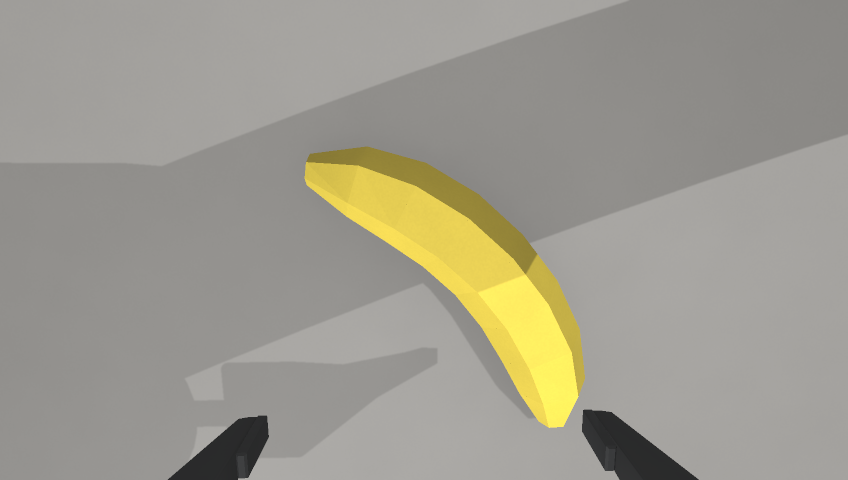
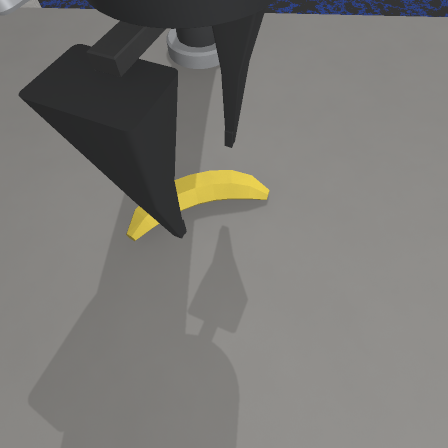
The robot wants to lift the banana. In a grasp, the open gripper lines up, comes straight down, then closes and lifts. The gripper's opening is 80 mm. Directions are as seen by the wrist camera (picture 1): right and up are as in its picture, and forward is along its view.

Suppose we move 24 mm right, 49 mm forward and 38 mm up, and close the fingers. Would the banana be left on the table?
No.
